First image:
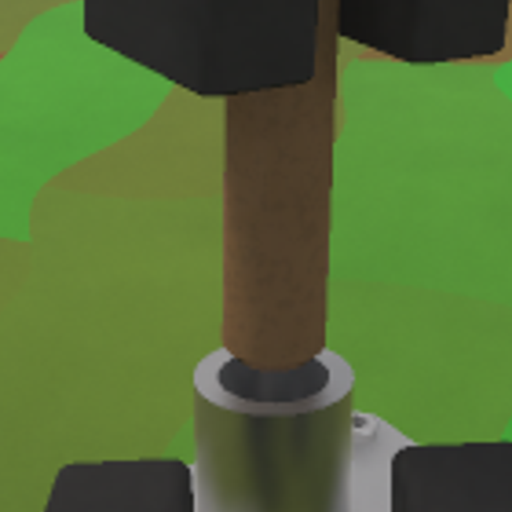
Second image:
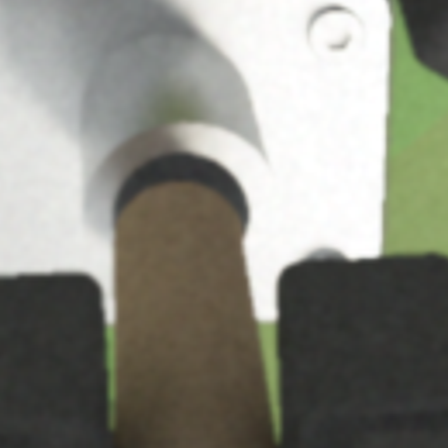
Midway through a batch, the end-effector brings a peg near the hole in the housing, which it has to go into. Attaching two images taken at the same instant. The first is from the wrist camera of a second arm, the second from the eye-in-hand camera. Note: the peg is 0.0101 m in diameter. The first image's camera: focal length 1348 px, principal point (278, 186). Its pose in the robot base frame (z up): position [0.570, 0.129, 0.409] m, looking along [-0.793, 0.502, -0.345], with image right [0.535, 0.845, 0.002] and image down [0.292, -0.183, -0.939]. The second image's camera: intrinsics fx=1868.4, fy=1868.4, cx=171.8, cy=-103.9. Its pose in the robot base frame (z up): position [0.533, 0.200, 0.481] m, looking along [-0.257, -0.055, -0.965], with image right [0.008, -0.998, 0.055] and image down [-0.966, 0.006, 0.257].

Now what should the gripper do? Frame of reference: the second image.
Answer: Shift the peg 0.6 mm to the near side. Then slide it straight in.
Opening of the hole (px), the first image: (273, 375)
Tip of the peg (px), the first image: (273, 354)
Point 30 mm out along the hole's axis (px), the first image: (273, 77)
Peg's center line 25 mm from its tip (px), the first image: (279, 108)
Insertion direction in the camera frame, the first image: [0.00, 0.94, 0.34]
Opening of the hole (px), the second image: (181, 216)
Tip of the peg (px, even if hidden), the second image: (177, 235)
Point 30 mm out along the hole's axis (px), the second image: (210, 419)
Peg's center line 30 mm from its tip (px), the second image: (195, 442)
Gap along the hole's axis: 1.9 mm
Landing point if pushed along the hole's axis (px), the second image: (176, 225)
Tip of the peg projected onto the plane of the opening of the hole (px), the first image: (273, 371)
